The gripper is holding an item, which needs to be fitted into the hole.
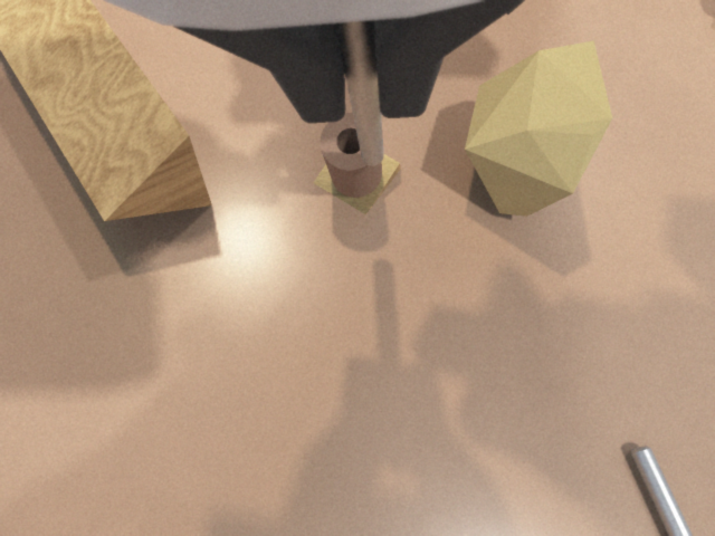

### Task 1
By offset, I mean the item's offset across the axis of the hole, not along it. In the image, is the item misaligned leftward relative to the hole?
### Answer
No
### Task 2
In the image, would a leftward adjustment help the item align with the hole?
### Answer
Yes
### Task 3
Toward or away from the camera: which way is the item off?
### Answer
Toward the camera
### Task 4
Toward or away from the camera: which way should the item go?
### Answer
Away from the camera
